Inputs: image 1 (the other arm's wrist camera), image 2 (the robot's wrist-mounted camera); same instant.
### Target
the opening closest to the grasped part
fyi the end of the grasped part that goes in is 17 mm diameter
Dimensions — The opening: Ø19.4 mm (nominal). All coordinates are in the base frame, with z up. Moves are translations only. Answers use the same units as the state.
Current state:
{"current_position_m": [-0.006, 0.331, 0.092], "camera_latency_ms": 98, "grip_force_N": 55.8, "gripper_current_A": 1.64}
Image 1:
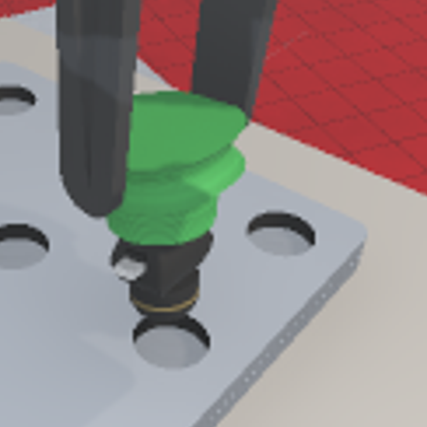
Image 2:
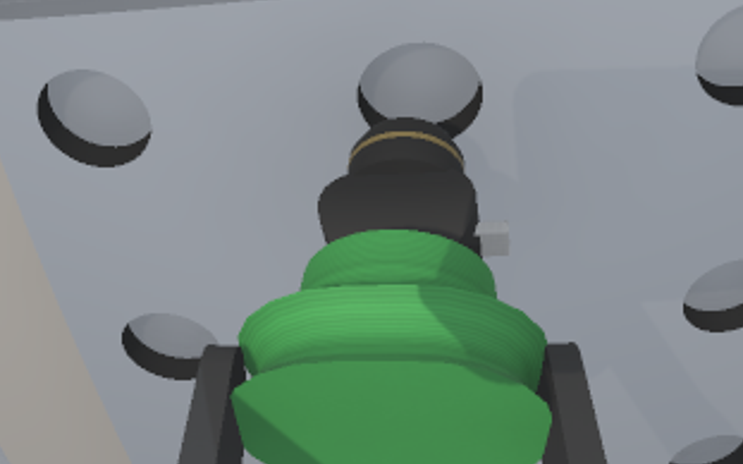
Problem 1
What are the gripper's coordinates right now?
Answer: [-0.006, 0.331, 0.092]
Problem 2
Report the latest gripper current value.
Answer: 1.64 A
